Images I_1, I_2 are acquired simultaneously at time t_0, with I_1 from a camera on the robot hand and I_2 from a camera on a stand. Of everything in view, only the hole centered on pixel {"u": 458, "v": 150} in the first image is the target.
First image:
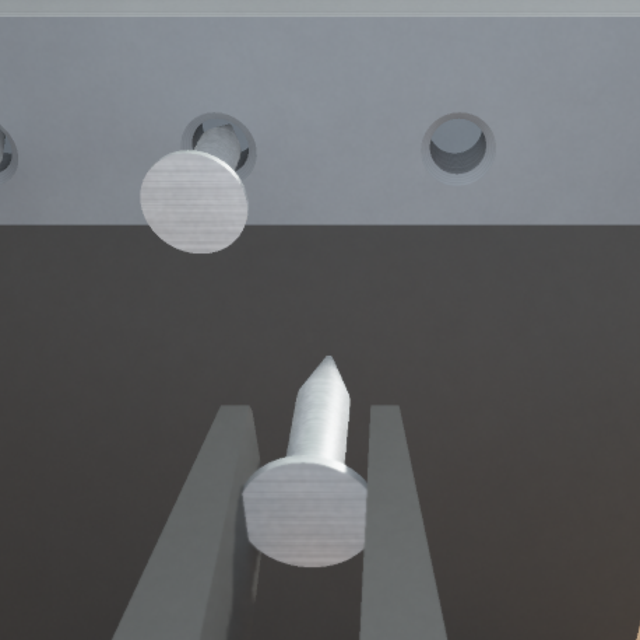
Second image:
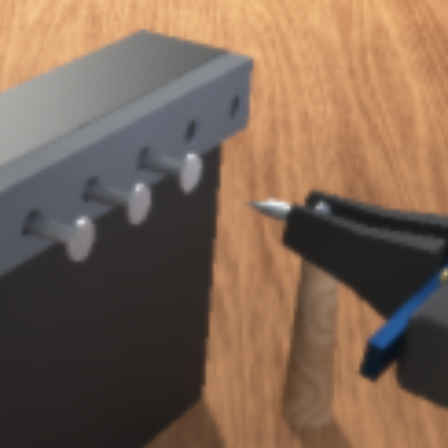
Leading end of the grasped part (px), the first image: (329, 358)
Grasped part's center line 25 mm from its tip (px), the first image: (310, 499)
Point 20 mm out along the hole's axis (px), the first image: (466, 211)
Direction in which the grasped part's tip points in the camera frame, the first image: [0.00, -0.58, 0.81]
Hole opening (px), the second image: (193, 132)
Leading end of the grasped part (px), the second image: (248, 203)
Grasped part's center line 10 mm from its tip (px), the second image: (274, 210)
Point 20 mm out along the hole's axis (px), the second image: (242, 145)
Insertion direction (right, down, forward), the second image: [-0.89, -0.21, 0.41]
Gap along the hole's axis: 32.1 mm
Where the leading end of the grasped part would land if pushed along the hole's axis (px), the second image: (167, 180)
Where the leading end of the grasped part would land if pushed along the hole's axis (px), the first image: (343, 237)

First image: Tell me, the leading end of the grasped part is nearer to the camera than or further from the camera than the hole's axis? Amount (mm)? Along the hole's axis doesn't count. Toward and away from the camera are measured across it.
Further, 13.1 mm

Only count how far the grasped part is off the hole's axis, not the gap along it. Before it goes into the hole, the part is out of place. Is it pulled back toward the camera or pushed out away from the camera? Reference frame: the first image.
Pushed out

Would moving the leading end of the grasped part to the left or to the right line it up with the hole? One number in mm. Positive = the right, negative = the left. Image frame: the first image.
15.8

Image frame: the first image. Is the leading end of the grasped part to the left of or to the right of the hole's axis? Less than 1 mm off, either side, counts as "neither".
Left

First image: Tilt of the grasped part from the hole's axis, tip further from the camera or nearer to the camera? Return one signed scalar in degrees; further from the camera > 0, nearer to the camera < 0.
1

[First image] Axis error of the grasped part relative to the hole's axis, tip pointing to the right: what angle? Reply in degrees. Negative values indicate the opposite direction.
0

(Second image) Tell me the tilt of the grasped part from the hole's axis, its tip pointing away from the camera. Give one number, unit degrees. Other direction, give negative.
1
